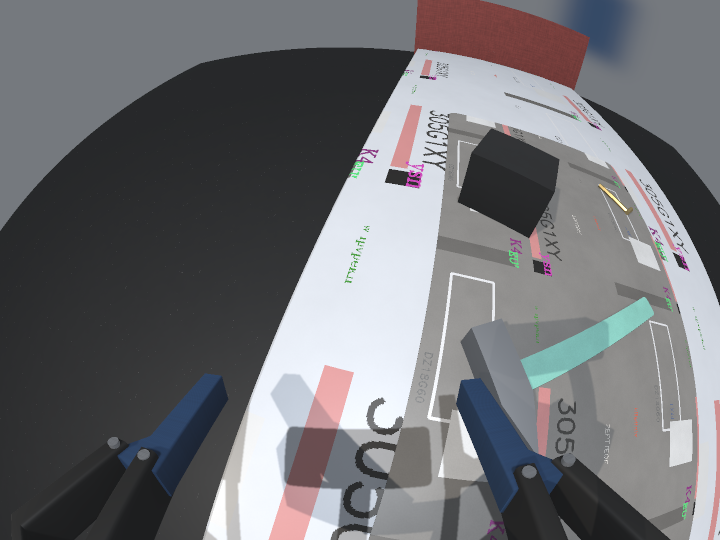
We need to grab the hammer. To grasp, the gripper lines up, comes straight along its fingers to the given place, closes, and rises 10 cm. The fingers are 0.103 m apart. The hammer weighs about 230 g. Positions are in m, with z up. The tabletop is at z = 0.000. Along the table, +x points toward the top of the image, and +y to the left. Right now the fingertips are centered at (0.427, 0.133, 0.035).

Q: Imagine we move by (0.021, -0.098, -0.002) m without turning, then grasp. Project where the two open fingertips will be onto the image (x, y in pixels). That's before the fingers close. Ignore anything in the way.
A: (440, 349) and (598, 332)

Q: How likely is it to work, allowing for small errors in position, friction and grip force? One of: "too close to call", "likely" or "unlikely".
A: unlikely
